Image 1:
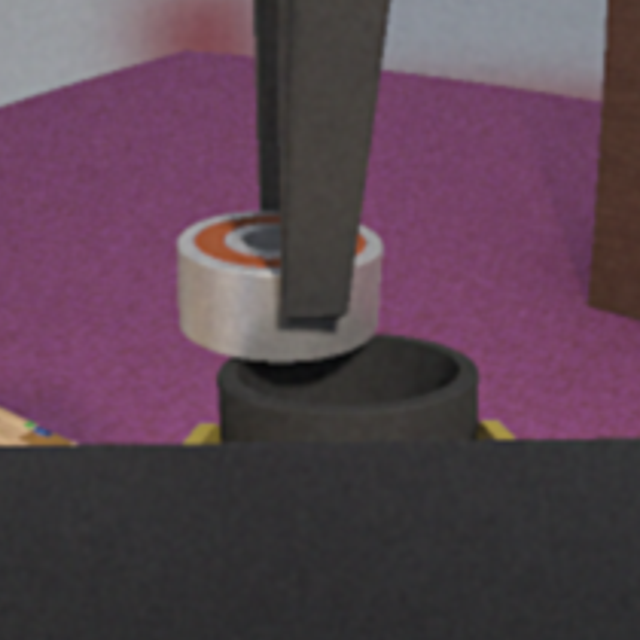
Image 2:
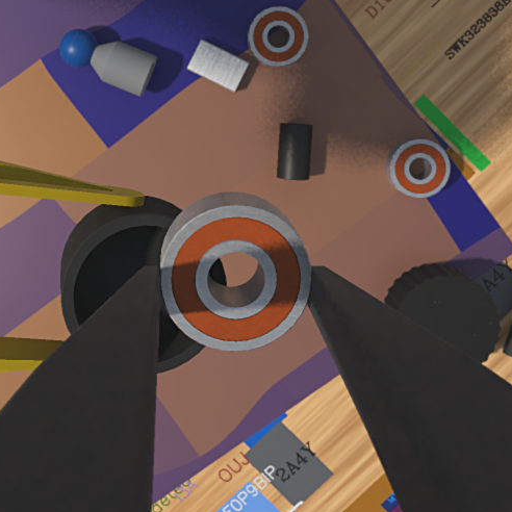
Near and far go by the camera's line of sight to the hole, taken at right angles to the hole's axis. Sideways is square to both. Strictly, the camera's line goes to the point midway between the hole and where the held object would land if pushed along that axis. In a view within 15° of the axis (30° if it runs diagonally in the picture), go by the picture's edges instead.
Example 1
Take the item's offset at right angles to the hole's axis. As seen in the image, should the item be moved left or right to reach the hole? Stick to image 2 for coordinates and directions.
Left
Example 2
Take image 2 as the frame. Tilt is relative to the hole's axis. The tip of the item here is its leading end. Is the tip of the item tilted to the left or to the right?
The tip is tilted to the right.
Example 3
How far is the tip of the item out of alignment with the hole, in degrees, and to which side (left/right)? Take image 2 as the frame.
8 degrees, right
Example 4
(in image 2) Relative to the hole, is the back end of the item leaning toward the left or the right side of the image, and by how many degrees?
Toward the left side, 8 degrees
